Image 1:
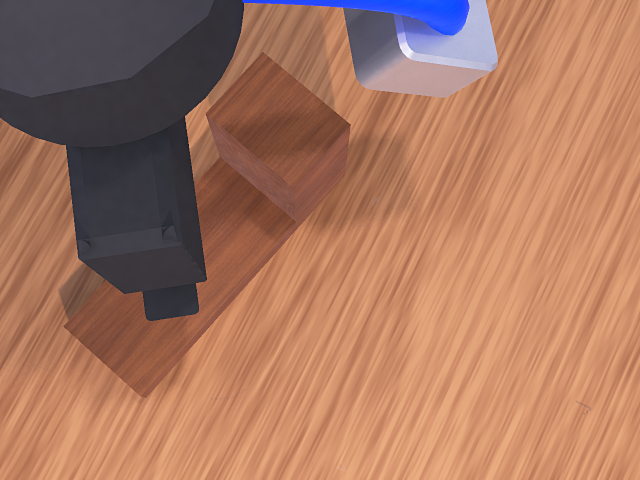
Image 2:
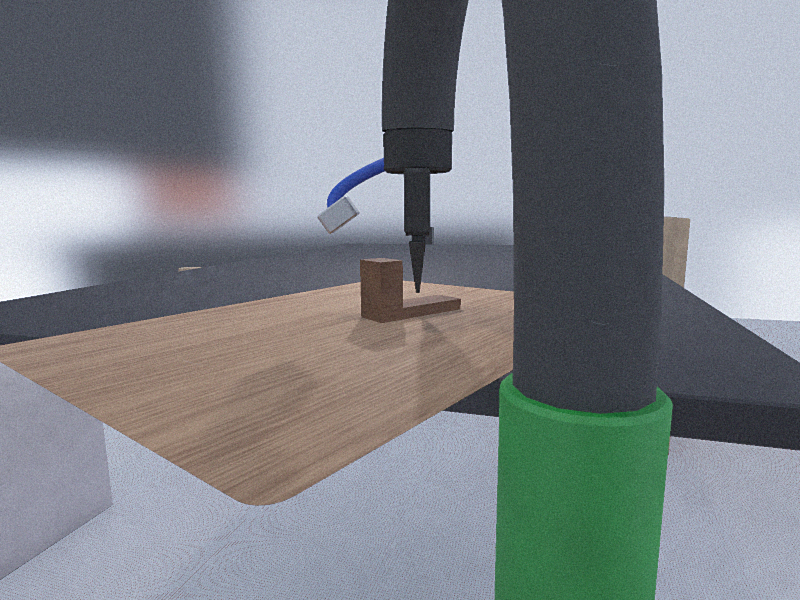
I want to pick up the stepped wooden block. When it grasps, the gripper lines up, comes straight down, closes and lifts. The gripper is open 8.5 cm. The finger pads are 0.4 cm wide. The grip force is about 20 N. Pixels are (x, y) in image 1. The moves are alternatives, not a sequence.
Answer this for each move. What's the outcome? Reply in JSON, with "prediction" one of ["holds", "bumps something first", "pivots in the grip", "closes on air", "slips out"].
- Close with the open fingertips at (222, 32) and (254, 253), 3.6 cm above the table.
{"prediction": "slips out"}
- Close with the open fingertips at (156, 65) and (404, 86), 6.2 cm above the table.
{"prediction": "slips out"}
